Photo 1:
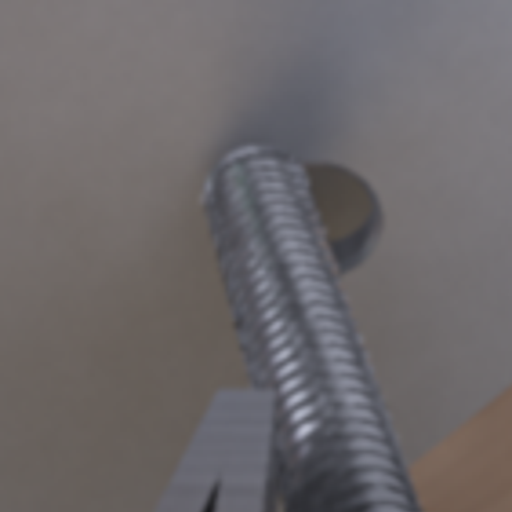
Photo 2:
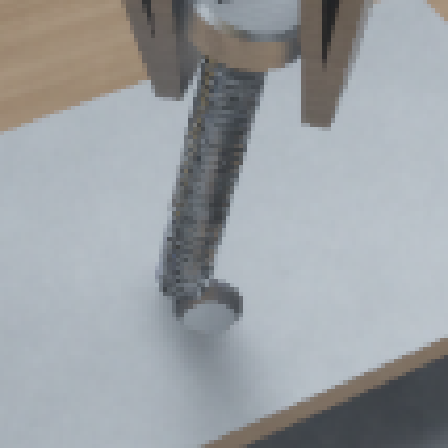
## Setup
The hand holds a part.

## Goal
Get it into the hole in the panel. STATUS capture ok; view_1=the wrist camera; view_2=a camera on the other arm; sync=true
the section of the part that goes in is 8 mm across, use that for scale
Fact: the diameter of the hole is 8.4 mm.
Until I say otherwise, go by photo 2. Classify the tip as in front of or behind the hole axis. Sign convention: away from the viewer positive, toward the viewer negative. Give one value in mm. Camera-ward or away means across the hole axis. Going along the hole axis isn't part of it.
4.4
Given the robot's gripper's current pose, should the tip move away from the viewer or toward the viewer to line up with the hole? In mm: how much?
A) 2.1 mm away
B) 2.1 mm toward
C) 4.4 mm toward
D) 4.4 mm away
C
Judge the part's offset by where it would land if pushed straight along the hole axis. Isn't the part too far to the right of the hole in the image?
No
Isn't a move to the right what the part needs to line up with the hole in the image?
Yes
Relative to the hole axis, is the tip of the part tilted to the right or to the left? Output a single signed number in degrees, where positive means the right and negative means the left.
-11
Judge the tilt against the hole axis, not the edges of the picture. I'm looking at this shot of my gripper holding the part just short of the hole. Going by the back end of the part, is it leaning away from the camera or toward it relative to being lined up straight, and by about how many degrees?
Toward the camera, 5°
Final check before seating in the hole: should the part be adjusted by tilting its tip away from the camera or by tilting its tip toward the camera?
It should be adjusted by tilting its tip 5° toward the camera.
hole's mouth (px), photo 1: (318, 220)
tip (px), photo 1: (254, 190)
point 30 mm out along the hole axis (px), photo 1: (300, 463)
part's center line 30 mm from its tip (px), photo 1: (328, 432)
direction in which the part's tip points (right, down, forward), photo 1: [-0.21, -0.32, 0.92]
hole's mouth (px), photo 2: (208, 305)
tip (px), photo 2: (182, 279)
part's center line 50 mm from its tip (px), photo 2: (249, 14)
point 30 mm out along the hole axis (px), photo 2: (199, 144)
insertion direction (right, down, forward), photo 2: [-0.09, 0.65, 0.76]
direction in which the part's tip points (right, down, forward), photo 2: [-0.30, 0.58, 0.76]
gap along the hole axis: 0.9 mm
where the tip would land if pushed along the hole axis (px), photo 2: (182, 283)
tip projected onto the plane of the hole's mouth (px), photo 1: (255, 184)
